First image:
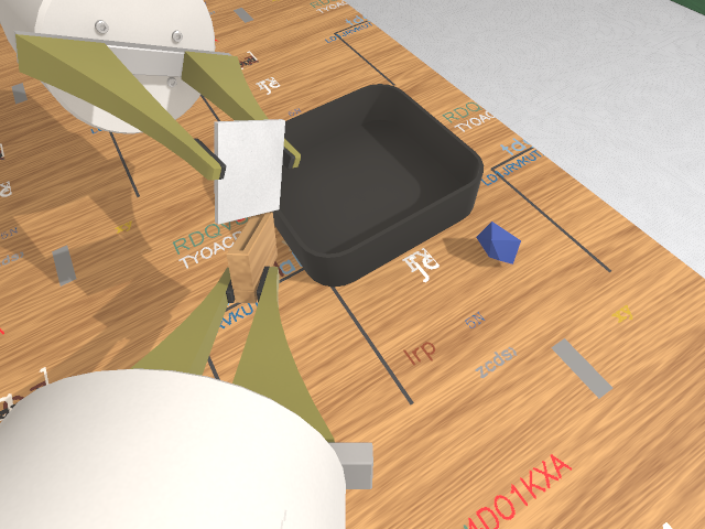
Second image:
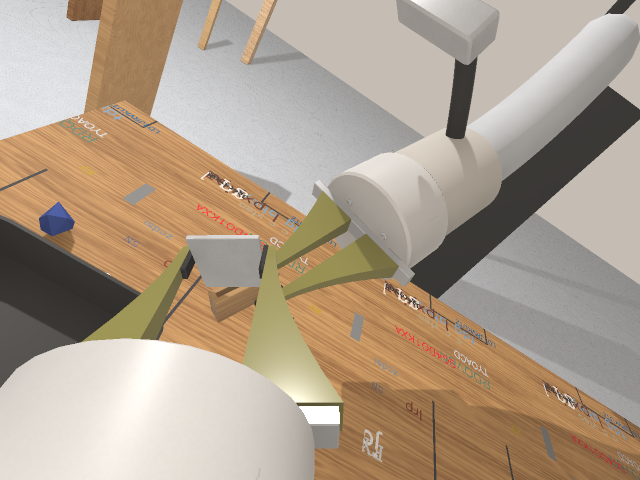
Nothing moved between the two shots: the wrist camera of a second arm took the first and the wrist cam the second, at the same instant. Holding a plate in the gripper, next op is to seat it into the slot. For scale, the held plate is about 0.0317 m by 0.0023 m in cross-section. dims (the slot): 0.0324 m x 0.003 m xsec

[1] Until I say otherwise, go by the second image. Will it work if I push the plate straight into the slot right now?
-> No. Tilt the plate's rear end 8° right and 5° toward the camera, pivoting on its leading end. Twist it 35° counterclockwise, as seen from its rear end. Shift the plate 4 mm right and 4 mm away from the camera. Then push it straight in.
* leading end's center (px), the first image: (248, 215)
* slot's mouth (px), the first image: (251, 230)
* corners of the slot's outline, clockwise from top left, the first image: (258, 213), (265, 214), (243, 250), (235, 250)
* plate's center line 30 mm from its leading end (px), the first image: (251, 144)
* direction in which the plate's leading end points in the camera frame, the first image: [-0.15, 0.87, 0.46]
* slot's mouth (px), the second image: (244, 281)
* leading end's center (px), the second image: (237, 285)
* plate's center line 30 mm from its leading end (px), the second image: (226, 249)
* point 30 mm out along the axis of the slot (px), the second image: (244, 250)
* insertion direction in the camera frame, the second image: [-0.15, 0.58, 0.80]
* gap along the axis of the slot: 4 mm
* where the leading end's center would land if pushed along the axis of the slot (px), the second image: (237, 289)
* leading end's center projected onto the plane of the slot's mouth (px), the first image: (250, 224)

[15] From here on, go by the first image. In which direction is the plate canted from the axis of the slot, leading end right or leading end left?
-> left

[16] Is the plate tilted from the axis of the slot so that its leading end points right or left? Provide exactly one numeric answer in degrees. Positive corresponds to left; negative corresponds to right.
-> 9
